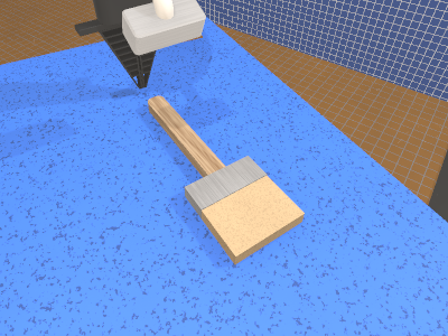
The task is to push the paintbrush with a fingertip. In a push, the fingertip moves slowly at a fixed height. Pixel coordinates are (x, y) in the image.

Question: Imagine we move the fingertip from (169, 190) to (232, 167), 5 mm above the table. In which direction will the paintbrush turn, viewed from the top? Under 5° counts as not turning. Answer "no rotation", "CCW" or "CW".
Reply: CW
